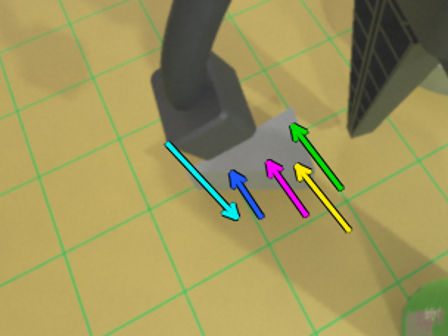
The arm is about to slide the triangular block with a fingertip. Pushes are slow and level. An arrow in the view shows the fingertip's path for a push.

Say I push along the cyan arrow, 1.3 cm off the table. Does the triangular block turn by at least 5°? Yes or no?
Yes
